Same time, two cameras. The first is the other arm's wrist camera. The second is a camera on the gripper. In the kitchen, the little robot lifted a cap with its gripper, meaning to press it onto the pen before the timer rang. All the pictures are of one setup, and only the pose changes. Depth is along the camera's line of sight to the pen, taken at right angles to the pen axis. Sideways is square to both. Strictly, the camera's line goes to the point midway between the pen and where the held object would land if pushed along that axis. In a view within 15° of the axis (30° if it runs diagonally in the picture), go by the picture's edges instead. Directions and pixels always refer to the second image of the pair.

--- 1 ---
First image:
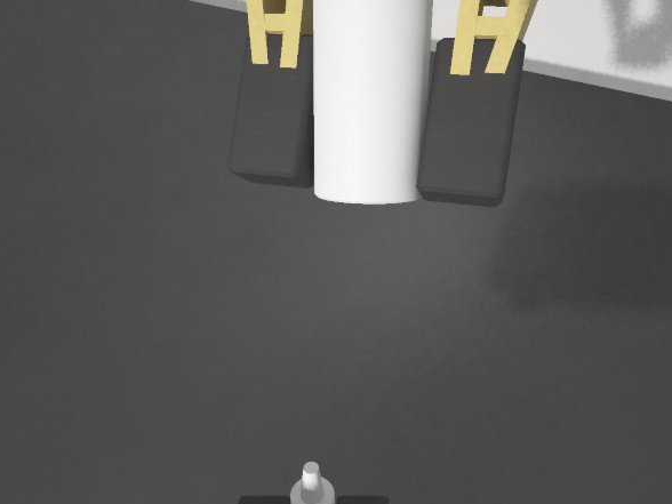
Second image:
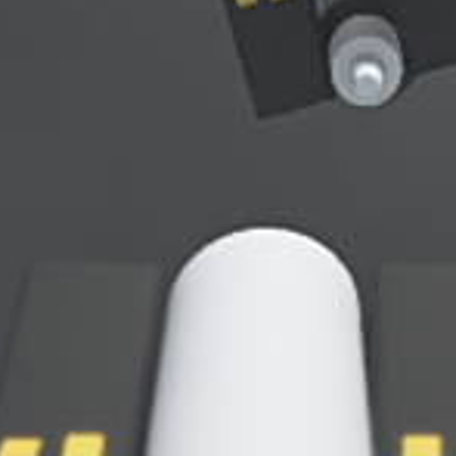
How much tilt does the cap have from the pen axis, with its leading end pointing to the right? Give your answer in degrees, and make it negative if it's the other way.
-3
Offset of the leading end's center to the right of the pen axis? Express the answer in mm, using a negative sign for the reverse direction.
-7.9

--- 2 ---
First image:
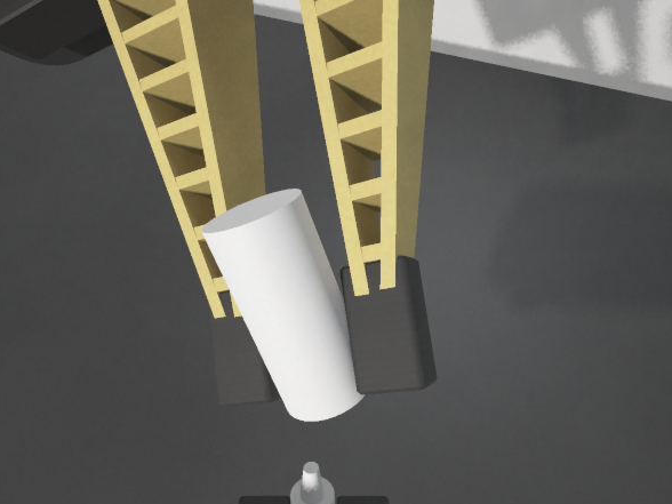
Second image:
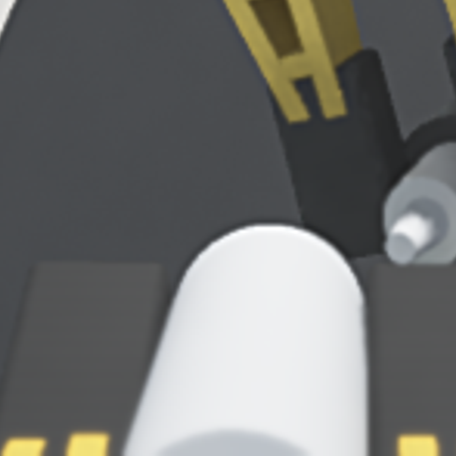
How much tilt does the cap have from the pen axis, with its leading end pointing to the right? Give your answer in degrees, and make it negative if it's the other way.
-20
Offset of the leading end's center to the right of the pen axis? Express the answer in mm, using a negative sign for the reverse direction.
-3.8

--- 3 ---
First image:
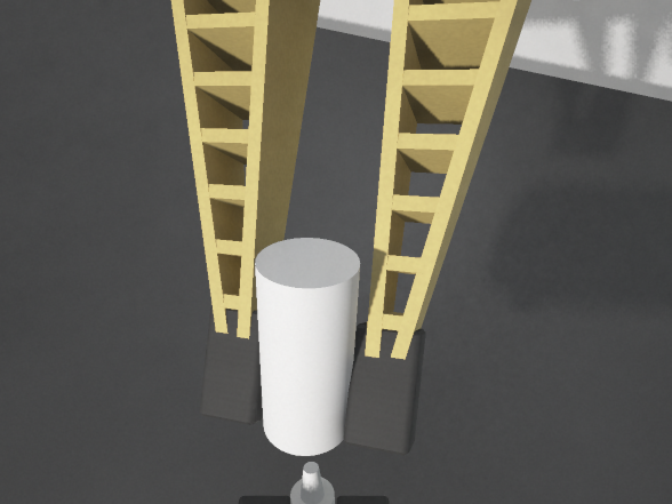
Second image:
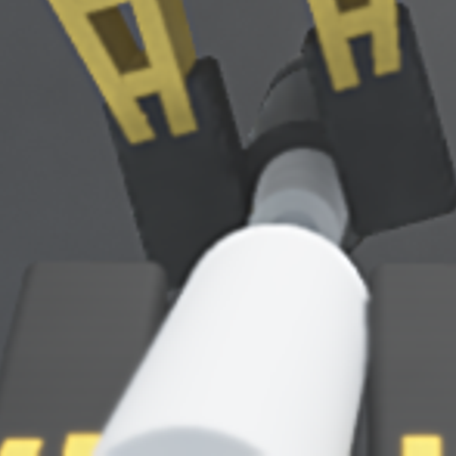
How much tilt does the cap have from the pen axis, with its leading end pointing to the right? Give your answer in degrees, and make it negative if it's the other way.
+3
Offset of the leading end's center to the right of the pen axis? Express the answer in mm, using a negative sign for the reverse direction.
+0.4

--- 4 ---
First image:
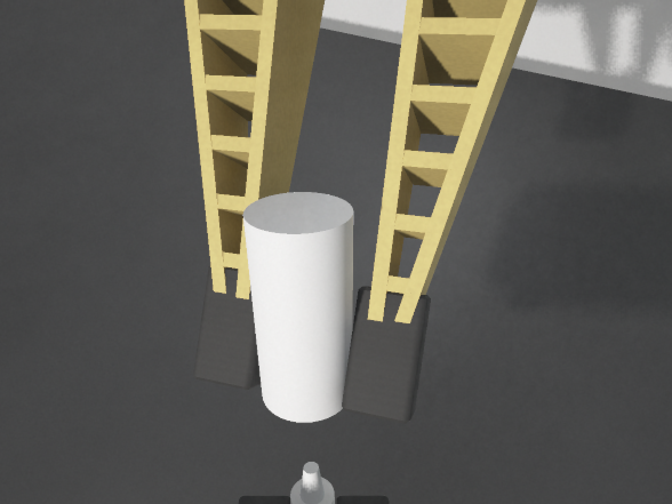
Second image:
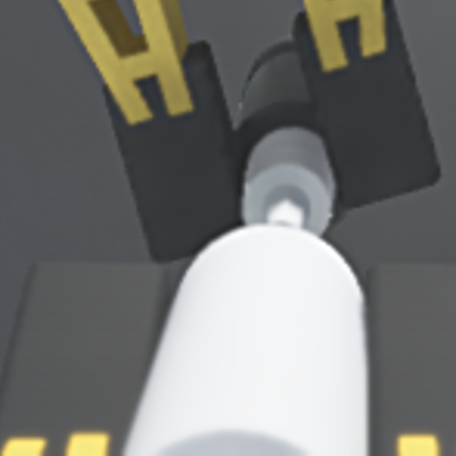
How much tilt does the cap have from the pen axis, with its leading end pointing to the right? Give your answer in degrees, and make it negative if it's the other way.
0
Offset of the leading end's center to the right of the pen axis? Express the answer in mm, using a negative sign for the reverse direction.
0.0

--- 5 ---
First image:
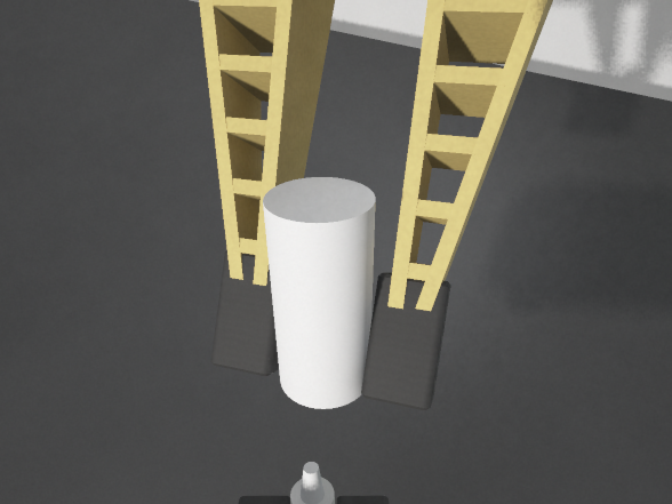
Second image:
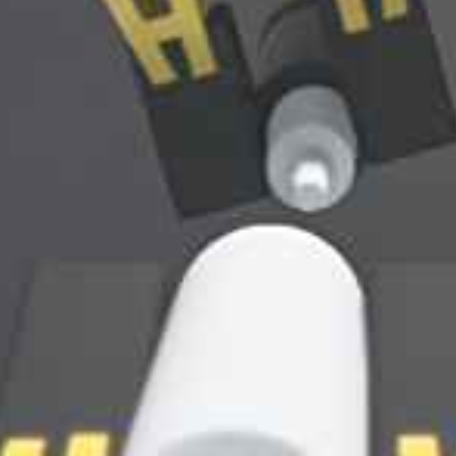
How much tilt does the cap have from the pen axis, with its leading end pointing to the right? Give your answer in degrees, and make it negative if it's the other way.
+1
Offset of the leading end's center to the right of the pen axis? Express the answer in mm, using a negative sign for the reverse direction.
-2.3

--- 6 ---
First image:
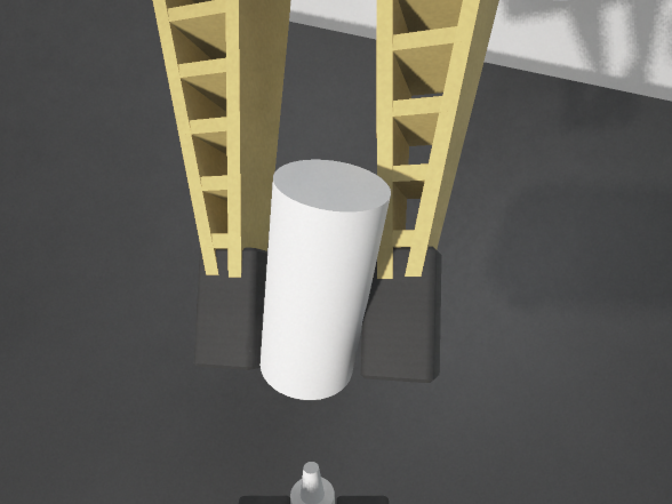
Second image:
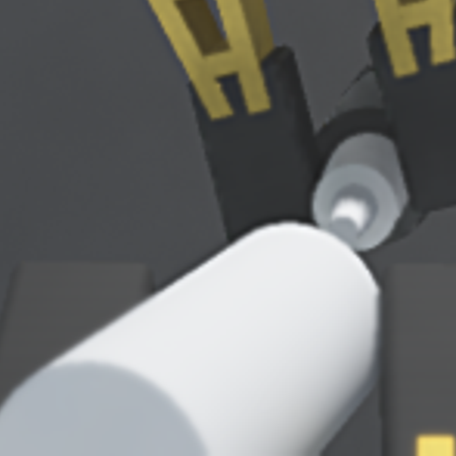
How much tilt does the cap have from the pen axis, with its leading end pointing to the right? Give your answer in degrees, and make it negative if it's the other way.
+10
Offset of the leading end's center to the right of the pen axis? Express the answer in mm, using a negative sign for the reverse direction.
-0.1
